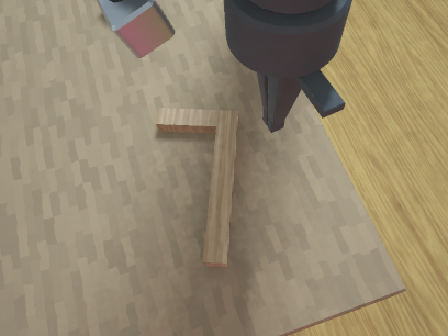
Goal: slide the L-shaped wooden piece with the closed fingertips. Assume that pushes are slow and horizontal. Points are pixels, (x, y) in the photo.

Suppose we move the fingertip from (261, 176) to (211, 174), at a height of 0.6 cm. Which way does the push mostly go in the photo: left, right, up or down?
left

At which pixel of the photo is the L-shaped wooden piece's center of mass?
(212, 164)

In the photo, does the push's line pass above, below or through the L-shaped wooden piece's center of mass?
Below it

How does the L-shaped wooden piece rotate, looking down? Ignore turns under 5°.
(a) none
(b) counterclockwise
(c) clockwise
c
